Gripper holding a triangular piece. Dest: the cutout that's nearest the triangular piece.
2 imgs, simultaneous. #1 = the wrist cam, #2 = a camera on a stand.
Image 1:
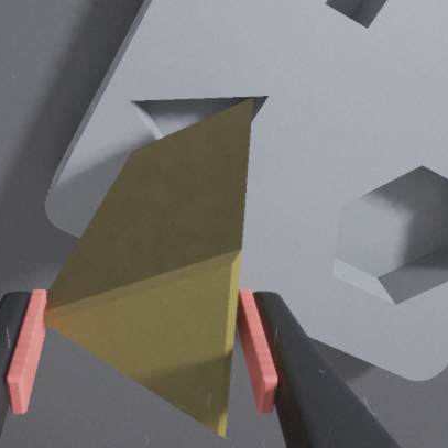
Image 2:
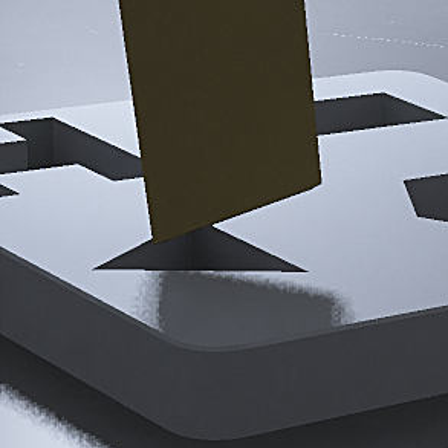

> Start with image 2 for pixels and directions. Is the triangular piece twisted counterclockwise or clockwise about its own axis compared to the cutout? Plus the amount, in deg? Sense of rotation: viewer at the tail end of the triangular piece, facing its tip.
27.9° counterclockwise
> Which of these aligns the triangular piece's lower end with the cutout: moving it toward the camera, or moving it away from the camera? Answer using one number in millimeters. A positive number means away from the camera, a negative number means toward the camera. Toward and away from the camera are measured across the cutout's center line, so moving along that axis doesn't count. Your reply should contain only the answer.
-0.4
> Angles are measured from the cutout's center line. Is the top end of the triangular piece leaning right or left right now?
Left
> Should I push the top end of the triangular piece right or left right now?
Right
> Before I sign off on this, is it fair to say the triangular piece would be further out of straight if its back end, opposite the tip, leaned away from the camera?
No
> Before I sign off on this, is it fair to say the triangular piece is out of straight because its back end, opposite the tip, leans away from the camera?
No
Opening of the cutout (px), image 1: (199, 135)
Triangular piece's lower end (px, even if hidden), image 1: (208, 156)
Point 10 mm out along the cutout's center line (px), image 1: (203, 148)
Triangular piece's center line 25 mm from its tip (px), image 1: (197, 200)
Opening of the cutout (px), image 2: (198, 252)
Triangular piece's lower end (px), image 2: (210, 197)
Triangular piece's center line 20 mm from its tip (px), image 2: (198, 107)
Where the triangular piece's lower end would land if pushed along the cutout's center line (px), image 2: (210, 251)
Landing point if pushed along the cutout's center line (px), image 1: (203, 140)
